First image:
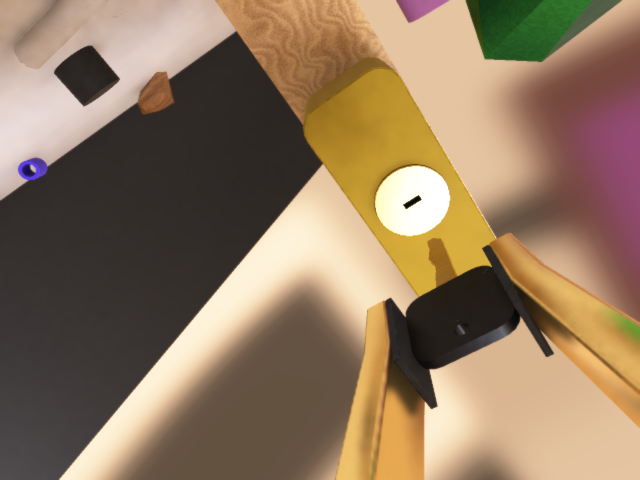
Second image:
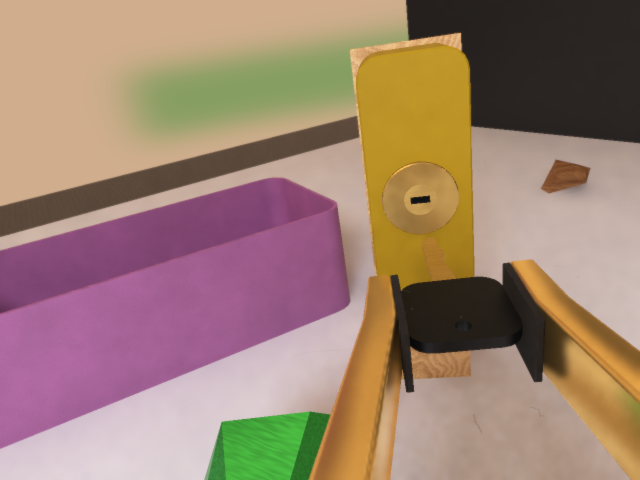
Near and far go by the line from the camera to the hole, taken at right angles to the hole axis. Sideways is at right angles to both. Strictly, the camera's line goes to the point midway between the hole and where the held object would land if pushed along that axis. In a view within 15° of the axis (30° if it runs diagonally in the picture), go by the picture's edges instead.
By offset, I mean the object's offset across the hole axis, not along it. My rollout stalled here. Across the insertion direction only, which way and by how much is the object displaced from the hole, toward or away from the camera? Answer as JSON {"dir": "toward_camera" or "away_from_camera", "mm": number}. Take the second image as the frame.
{"dir": "away_from_camera", "mm": 1}
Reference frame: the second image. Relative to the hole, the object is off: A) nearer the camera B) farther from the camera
B
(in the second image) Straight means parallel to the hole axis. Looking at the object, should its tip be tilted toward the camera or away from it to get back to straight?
away
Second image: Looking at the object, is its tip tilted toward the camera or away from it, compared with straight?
toward
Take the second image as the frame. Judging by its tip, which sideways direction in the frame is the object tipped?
Left
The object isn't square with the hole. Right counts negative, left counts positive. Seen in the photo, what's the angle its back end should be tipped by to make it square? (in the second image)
2.1°
